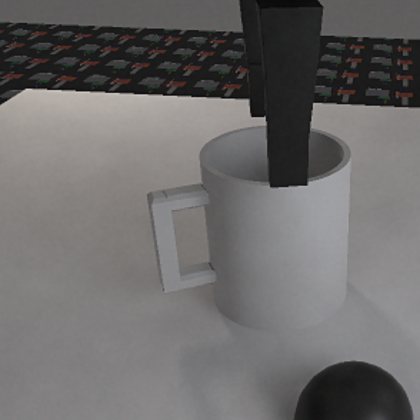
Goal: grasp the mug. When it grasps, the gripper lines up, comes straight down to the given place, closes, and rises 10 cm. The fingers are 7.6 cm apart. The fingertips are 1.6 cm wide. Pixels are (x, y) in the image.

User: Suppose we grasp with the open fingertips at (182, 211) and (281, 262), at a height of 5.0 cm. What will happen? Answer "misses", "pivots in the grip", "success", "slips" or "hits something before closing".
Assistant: success
